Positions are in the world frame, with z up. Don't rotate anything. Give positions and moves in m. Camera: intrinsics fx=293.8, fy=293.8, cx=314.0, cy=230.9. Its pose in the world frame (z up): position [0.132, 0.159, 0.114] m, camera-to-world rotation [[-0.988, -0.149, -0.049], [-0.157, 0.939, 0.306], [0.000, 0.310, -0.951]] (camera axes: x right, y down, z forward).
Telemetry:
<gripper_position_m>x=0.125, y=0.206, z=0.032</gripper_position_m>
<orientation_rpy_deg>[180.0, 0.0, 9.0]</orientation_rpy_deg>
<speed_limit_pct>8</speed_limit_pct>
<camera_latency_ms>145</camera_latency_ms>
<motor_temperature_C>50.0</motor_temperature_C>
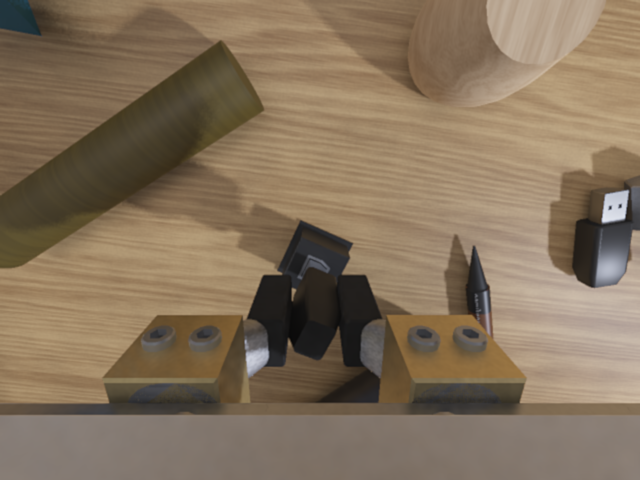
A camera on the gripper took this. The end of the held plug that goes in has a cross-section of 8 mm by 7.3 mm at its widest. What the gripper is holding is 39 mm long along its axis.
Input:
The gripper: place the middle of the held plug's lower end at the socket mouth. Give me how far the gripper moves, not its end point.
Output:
x=0.000, y=0.000, z=0.000
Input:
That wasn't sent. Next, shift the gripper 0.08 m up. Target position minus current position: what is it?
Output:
x=0.000, y=0.000, z=0.080
